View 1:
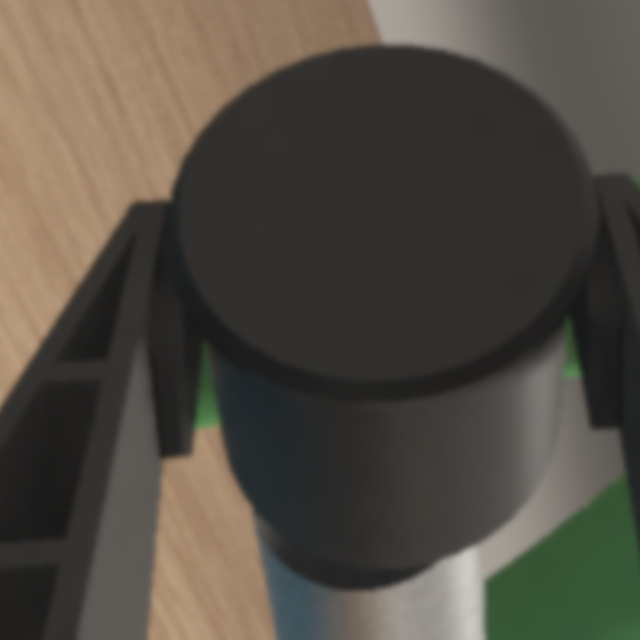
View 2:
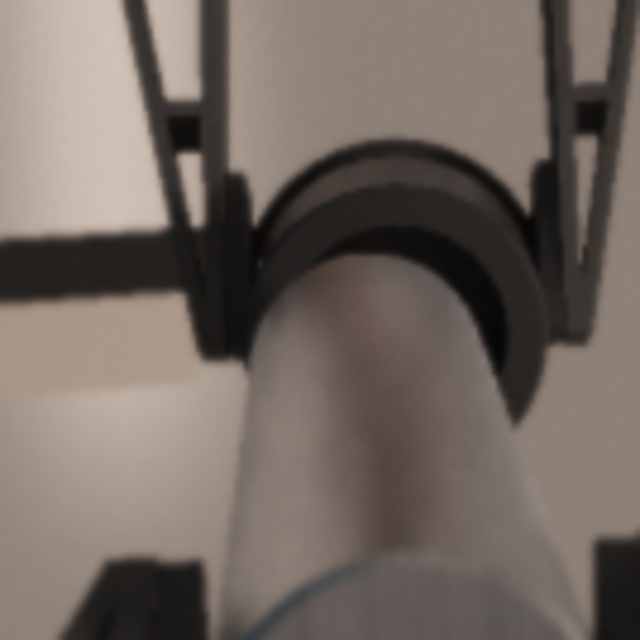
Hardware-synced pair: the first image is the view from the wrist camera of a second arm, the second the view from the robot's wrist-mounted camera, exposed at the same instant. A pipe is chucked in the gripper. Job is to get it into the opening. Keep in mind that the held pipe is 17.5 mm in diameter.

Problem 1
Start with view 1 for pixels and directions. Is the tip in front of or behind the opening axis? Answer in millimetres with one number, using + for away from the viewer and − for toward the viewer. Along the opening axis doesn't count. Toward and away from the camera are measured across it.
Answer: 1
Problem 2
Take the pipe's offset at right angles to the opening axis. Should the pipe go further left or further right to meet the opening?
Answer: right
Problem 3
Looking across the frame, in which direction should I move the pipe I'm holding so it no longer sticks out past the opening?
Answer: To the right.
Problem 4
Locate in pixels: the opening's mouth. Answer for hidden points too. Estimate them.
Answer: (391, 406)
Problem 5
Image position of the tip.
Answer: (364, 478)
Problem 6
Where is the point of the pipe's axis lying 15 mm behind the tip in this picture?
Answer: (374, 572)
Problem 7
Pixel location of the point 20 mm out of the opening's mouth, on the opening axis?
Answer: (397, 542)
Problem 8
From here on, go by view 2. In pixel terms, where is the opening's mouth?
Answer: (396, 338)
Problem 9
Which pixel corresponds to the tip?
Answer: (367, 370)
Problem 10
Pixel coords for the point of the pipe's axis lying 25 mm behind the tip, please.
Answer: (374, 436)
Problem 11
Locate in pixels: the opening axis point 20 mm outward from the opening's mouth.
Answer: (398, 384)
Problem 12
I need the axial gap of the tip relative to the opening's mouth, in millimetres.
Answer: 11
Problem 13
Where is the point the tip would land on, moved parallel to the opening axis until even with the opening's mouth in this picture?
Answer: (367, 345)
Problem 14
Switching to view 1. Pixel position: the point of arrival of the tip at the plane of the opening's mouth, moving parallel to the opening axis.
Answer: (359, 401)
